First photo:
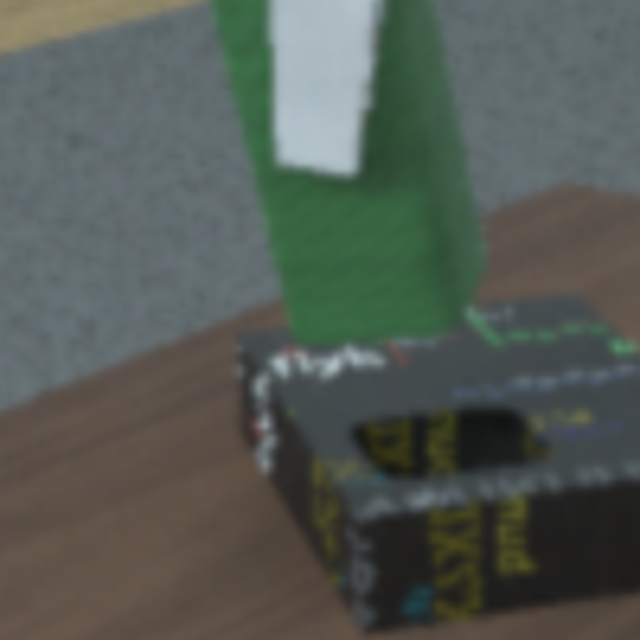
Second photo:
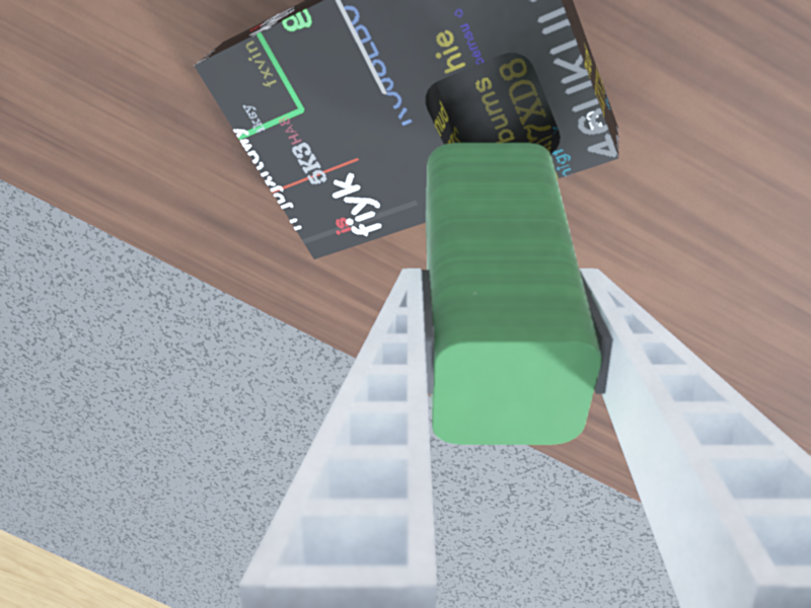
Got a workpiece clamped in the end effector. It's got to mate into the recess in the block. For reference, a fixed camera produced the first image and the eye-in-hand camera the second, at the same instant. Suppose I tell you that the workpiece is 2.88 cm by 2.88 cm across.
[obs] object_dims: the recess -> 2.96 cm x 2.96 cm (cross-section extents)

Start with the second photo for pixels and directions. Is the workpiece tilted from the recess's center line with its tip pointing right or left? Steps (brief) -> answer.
Tip at (486, 195)
50 mm back along its center line: (506, 348)
If it were straight, that would be at (452, 321)
The difference has a component of 59.9 px right
At about 5.29 px/mm, that's 59.9 / 5.29 = 11.3 mm
Its tail end leans asin(11.3 / 50) = 13° that way, so its tip points left
Final answer: left

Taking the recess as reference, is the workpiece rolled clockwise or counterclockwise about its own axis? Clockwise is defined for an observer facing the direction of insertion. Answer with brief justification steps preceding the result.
Across its tip, its midline runs from (426, 195) to (546, 195)
Matched to the recess, that would run from (432, 217) to (543, 172)
So it's rolled about 27° clockwise
Final answer: clockwise

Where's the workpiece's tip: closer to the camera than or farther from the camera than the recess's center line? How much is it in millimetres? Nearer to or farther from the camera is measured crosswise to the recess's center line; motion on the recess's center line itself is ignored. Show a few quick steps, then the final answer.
The second photo: tip at (486, 195), recess at (492, 120)
The first photo: tip at (391, 297), recess at (449, 441)
Let g be the gap along the axis, d the offset away from the second photo's camera, and s the offset to the right in the second photo
s ≈ 3.8 mm
In the second photo it looks 17.1 mm out along the axis: 0.4 g + 0.91 d - 0.02 s = 17.1
In the first photo it looks 23.6 mm out along the axis: 0.94 g + 0.14 d - 0.32 s = 23.6
Solving: g = 25.2 mm, d = 7.8 mm
Final answer: farther, 7.8 mm

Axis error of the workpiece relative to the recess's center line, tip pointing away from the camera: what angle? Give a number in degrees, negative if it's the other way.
-4
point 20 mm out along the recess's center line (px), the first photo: (445, 325)
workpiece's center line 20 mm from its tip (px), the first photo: (366, 187)
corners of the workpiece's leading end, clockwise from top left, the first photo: (326, 260), (493, 247), (461, 336), (284, 349)
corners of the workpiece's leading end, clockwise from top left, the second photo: (427, 143), (554, 143), (539, 242), (425, 242)
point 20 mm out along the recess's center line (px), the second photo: (482, 153)
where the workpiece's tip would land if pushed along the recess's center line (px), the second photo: (498, 150)
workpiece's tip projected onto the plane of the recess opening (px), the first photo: (397, 444)

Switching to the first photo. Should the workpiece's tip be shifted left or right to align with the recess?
right

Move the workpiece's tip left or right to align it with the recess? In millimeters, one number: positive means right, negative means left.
8.5
